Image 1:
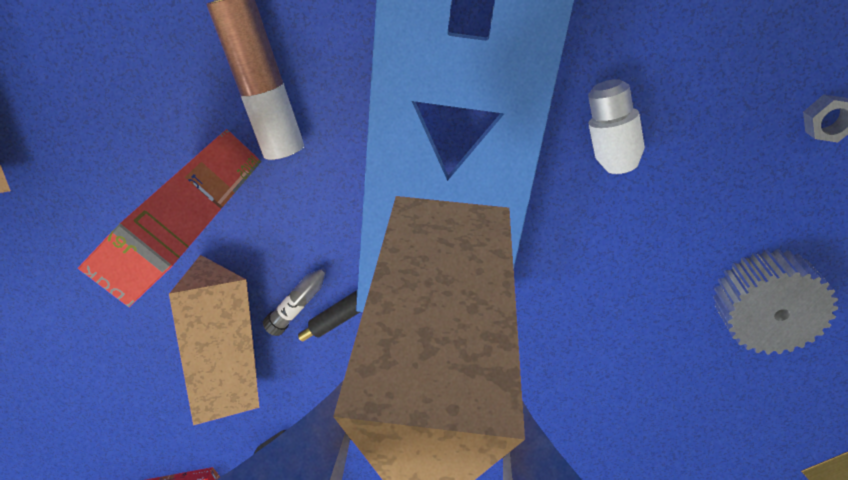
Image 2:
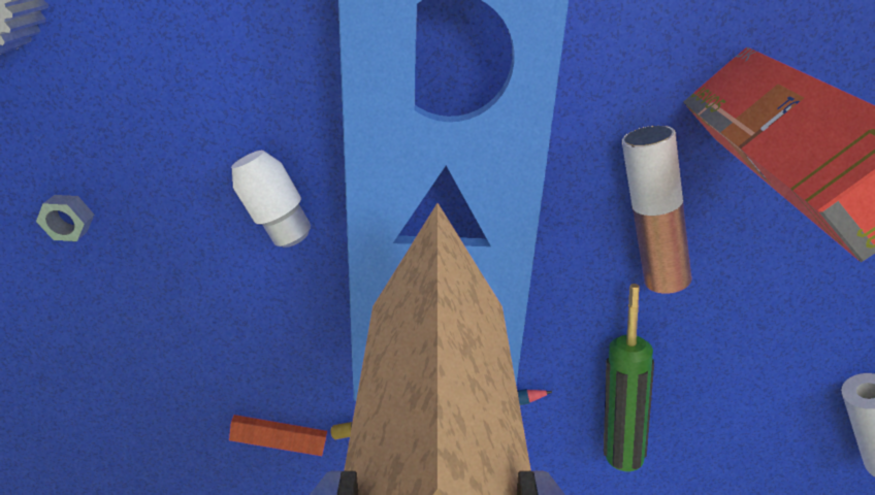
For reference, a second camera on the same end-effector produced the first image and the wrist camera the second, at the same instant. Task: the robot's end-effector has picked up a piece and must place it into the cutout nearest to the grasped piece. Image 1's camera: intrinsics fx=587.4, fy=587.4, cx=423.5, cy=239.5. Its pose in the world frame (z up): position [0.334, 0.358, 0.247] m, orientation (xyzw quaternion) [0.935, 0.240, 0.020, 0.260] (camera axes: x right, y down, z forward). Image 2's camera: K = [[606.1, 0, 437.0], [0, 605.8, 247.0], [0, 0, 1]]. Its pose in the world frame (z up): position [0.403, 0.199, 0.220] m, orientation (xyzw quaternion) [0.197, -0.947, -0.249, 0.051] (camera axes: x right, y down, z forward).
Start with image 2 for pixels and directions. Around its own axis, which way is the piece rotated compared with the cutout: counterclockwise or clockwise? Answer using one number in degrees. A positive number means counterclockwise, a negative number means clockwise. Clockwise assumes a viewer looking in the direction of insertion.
+2
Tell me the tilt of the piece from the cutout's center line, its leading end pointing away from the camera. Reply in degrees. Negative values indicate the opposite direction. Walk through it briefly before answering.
Leading end at (437, 273)
50 mm back along its center line: (437, 406)
If it were straight, that would be at (437, 413)
The difference has a component of 7.2 px towards the camera
At about 3.9 px/mm, that's 7.2 / 3.9 = 1.8 mm
Its back end leans asin(1.8 / 50) = 2° that way, so its leading end points away from the camera
Final answer: +2
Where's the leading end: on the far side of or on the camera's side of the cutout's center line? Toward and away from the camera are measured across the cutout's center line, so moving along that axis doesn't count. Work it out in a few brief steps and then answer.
Image 2: leading end at (437, 273), cutout at (443, 219)
Image 1: leading end at (449, 229), cutout at (454, 133)
Let g be the gap along the axis, d the offset away from image 2's camera, and s the offset to the right in image 2
s ≈ -1.9 mm
In image 2 it looks 14.1 mm out along the axis: 0.45 g + 0.89 d + 0.01 s = 14.1
In image 1 it looks 29.9 mm out along the axis: 0.34 g - 0.94 d + 0.03 s = 29.9
Solving: g = 55.0 mm, d = -12.0 mm
Final answer: camera's side
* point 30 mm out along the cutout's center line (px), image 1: (450, 162)
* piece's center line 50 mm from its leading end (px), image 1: (438, 335)
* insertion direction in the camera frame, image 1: [0.09, -0.50, 0.86]
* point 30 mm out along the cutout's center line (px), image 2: (444, 263)
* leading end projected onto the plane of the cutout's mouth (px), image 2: (437, 188)
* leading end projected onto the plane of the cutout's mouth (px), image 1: (456, 162)
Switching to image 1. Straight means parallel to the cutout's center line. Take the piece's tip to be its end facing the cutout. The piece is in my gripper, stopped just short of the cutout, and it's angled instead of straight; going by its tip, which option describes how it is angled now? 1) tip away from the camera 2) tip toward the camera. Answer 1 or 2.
2
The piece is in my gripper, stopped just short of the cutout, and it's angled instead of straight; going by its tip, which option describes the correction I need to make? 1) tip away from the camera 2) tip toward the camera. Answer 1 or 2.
1
